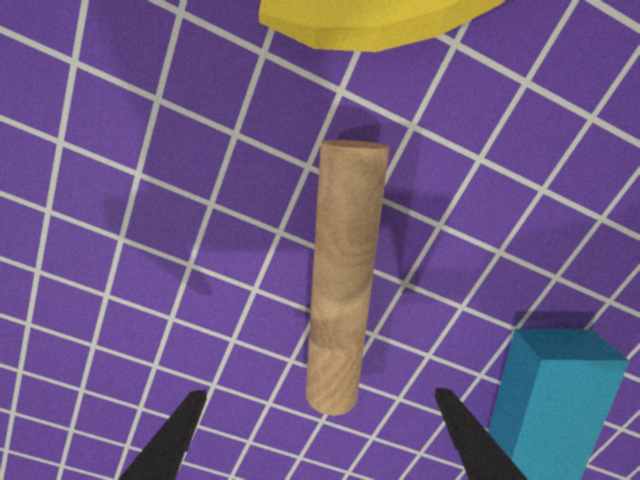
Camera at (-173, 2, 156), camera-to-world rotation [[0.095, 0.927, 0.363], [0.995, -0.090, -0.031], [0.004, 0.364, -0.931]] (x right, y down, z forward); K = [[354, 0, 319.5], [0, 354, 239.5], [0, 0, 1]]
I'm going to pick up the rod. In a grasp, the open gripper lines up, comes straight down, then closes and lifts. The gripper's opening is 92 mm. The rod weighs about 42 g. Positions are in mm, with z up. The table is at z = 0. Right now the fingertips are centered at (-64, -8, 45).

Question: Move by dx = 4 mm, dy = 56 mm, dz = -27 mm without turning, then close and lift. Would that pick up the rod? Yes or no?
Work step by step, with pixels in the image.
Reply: Open fingertips: (341, 346) and (535, 345)
Their height above the table: 18 mm
Way in: a finger hits the rod at (338, 354).
Answer: No

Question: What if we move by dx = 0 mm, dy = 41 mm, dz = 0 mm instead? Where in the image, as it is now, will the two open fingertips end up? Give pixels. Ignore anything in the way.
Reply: (307, 385) and (537, 383)

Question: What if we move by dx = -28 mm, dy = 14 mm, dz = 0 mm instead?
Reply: (229, 333) and (475, 331)

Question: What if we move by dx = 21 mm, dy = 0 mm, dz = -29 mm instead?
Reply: (231, 380) and (415, 378)

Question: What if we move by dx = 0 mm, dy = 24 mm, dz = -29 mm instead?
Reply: (273, 343) and (466, 342)

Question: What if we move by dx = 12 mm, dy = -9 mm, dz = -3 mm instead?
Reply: (193, 411) and (410, 409)
